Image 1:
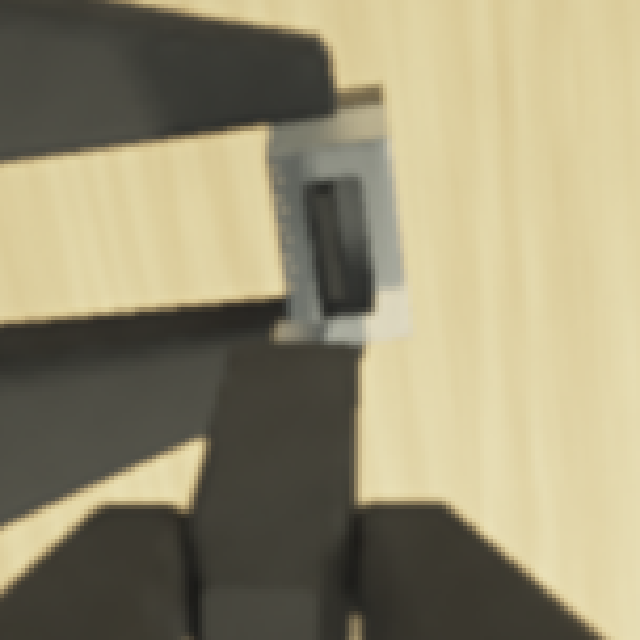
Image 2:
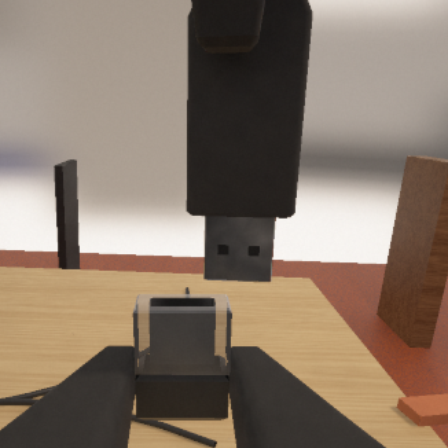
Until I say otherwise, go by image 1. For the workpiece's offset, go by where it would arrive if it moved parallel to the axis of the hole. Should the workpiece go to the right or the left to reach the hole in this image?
The right
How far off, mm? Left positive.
2.9 mm
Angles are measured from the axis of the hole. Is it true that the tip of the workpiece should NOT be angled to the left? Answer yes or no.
no
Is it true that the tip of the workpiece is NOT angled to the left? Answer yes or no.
yes
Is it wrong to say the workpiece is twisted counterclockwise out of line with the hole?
Yes
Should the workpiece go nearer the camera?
Yes
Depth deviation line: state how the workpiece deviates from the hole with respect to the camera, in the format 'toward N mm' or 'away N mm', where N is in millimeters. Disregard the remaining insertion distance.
away 10.5 mm
